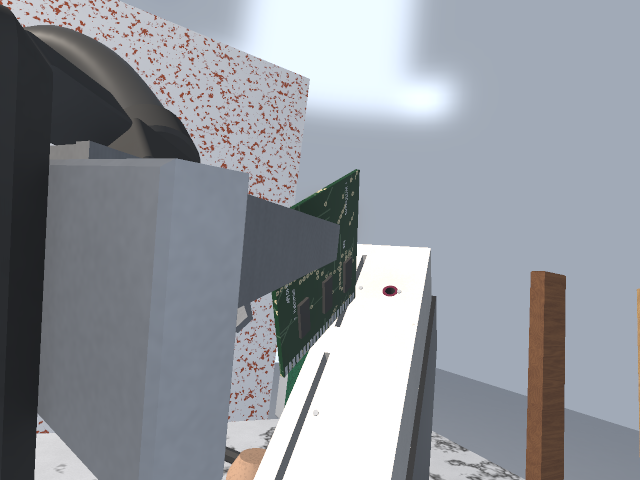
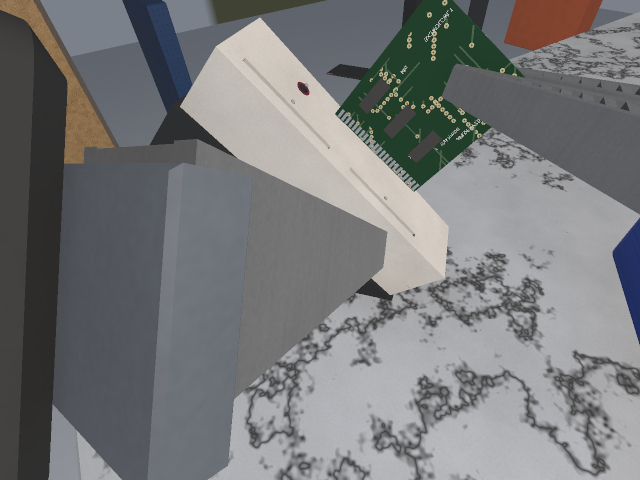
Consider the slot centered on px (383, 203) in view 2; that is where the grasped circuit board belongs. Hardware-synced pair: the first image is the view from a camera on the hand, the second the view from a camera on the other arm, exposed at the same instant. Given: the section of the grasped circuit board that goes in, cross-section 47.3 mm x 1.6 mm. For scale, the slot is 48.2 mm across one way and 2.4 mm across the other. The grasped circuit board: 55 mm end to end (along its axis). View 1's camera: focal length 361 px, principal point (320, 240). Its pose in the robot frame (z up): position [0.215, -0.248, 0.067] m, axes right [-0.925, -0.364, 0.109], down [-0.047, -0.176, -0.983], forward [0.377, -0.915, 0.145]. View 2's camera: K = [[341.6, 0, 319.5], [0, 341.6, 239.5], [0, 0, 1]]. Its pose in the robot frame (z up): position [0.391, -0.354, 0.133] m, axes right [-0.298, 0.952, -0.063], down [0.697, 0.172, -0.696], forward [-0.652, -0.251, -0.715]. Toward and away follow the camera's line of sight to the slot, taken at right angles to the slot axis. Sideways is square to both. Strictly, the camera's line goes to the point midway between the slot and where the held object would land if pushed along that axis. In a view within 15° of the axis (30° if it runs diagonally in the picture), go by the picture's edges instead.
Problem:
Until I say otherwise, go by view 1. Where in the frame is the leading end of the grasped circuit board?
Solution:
(322, 332)

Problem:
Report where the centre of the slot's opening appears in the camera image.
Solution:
(305, 410)

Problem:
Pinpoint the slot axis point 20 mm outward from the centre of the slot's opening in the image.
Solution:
(291, 375)

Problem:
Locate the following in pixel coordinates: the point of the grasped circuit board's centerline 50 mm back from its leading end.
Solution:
(319, 206)

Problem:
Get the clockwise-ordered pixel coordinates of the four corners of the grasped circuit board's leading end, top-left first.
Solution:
(351, 297), (354, 298), (285, 377), (281, 375)

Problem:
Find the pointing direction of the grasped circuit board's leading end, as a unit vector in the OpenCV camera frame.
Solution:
[0.02, 0.87, 0.49]

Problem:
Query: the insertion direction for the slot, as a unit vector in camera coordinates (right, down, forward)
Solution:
[0.19, 0.81, 0.56]

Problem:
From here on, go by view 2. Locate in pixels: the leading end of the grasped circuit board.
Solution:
(375, 153)

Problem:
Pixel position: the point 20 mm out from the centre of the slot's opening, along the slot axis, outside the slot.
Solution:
(419, 183)

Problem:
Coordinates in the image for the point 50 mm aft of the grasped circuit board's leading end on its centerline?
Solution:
(474, 50)

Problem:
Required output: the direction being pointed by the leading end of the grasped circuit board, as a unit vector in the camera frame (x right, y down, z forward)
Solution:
[-0.57, 0.53, 0.63]

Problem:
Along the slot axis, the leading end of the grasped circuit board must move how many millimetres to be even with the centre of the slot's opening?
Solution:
13.7 mm

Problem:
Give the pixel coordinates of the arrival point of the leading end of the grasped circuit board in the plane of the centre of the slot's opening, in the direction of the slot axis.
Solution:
(352, 168)

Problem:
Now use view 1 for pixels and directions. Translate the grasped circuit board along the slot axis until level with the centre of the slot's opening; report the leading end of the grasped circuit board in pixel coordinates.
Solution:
(329, 355)

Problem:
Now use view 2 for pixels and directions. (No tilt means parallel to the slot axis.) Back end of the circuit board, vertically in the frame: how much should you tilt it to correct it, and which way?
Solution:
10.8°, down

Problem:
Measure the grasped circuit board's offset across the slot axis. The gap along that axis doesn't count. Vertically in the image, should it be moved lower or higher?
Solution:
Lower

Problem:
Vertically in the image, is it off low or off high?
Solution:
High

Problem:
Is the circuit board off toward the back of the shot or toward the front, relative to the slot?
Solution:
Toward the front

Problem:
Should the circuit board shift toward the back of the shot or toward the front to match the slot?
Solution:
Toward the back

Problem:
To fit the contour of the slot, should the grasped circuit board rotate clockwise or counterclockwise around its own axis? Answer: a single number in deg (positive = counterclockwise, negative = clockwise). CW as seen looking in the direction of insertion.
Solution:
12.8

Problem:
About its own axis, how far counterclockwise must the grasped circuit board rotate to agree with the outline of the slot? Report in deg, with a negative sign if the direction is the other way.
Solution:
12.8
